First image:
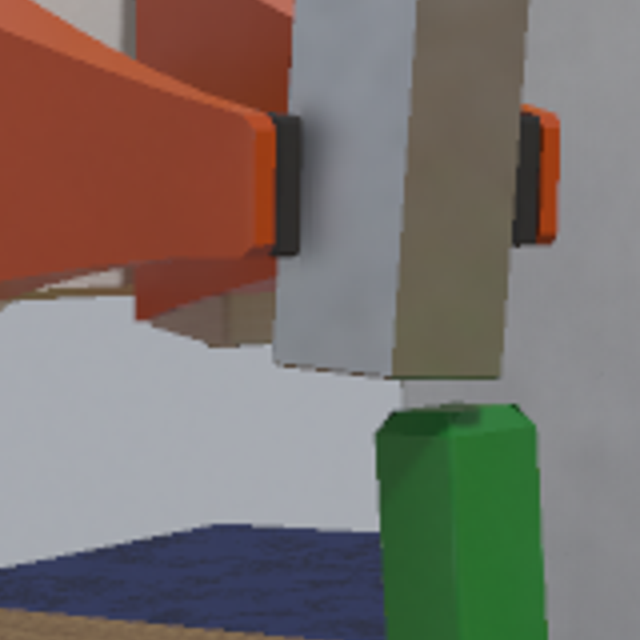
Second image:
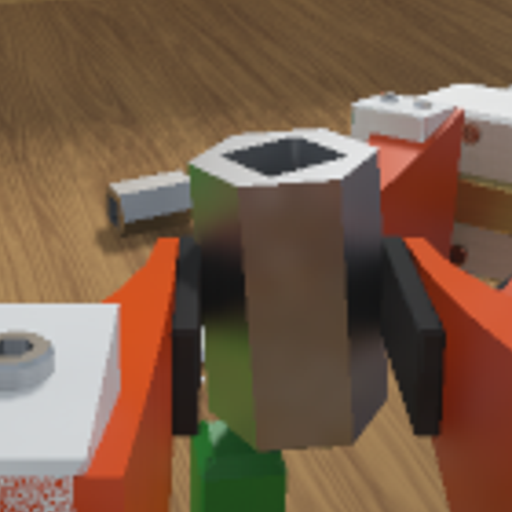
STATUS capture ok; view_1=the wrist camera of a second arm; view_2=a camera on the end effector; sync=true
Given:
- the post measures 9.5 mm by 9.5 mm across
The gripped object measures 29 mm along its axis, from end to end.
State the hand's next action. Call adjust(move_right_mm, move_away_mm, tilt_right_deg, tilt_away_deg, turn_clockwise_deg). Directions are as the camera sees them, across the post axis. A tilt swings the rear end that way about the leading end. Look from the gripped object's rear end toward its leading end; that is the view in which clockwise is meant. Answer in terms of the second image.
adjust(-6.5, -0.9, 6, -5, 22)
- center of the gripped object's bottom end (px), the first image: [383, 366]
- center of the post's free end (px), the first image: [454, 407]
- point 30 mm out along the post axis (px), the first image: [432, 23]
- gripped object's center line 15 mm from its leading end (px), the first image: [397, 171]
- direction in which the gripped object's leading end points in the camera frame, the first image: [-0.07, 0.99, 0.11]
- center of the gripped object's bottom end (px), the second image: [298, 406]
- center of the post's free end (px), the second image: [238, 437]
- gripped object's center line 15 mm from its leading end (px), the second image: [291, 281]
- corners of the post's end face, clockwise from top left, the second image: [198, 418], [266, 413], [279, 456], [208, 462]
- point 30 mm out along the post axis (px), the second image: [245, 190]
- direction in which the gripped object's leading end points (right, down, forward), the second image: [0.07, 0.96, 0.25]
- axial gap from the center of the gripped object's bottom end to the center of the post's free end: 3.8 mm
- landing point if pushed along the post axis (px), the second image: [297, 435]
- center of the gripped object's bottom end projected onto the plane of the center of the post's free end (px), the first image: [386, 415]
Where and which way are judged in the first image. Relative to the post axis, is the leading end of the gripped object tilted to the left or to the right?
left
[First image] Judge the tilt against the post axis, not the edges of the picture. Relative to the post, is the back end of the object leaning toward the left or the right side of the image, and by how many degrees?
Toward the right side, 7 degrees
